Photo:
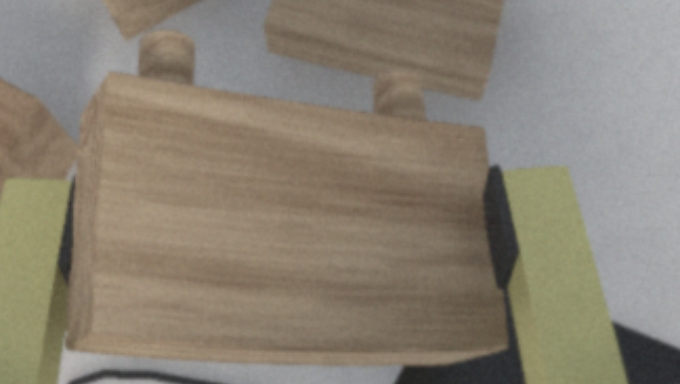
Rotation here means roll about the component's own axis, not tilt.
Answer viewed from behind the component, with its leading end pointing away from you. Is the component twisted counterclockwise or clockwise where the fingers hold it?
clockwise

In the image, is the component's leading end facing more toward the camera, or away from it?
away

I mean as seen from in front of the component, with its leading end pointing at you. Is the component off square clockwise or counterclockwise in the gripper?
counterclockwise

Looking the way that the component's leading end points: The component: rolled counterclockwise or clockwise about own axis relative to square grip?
clockwise
